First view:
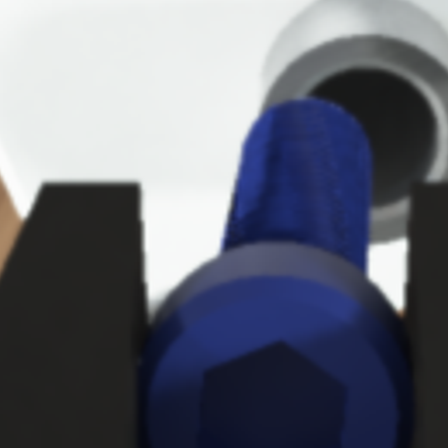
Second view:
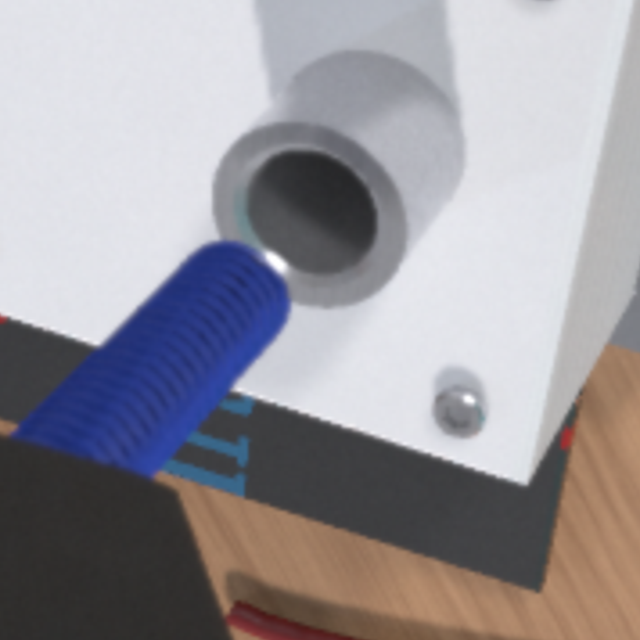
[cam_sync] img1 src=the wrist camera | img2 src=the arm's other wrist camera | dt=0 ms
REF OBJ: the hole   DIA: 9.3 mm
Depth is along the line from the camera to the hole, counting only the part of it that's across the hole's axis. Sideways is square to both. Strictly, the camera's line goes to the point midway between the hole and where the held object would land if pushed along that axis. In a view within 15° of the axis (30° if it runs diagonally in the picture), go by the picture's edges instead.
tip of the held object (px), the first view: (306, 160)
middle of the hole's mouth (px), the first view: (365, 141)
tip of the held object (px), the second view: (237, 291)
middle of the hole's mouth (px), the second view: (307, 216)
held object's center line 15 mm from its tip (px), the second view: (129, 405)
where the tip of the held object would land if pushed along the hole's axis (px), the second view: (273, 248)
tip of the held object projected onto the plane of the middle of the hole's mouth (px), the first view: (307, 131)
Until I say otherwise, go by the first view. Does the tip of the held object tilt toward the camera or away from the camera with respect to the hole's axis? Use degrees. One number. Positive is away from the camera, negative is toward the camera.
2
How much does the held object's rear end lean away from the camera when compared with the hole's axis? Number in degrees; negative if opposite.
-2
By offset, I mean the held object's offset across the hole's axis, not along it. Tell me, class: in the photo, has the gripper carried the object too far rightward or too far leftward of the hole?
It has carried it too far leftward.
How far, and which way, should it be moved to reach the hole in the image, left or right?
4 mm right
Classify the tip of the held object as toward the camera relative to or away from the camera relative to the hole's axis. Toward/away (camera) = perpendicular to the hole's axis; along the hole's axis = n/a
toward
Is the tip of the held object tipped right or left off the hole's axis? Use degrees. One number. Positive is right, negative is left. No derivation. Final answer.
1
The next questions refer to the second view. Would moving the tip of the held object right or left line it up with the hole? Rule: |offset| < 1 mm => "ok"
ok
